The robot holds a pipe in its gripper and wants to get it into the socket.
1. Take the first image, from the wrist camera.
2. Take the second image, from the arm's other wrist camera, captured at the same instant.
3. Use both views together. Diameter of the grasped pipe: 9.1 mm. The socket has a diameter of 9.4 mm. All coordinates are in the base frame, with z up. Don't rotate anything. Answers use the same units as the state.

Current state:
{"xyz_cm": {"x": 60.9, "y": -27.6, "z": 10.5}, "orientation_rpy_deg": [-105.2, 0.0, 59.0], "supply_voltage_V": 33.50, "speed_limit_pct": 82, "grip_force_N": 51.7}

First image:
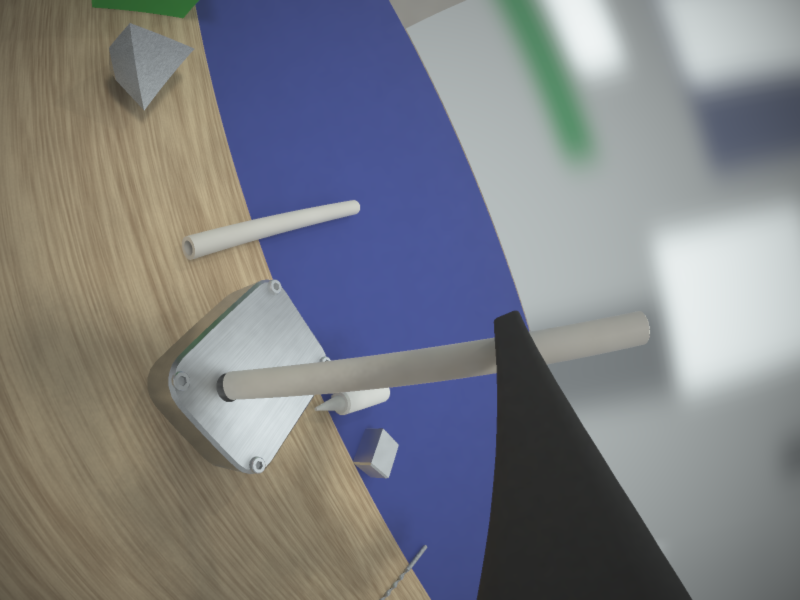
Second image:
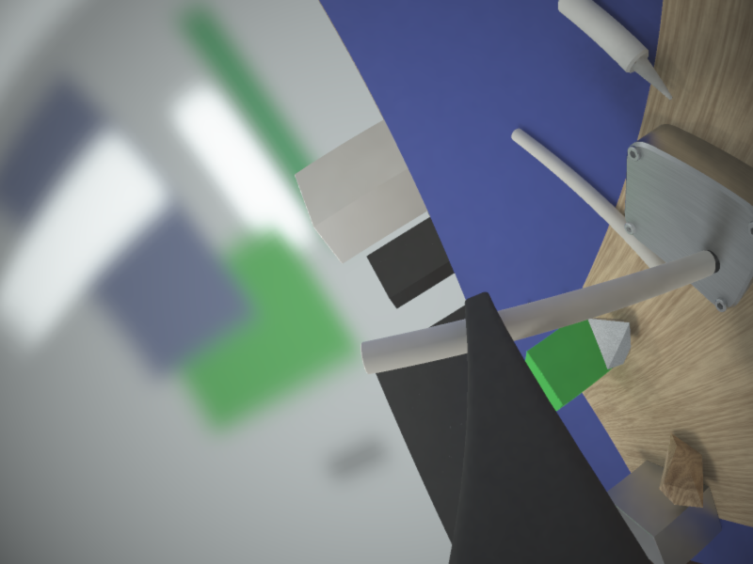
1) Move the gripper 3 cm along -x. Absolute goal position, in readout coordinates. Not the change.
{"x": 57.9, "y": -27.6, "z": 10.5}
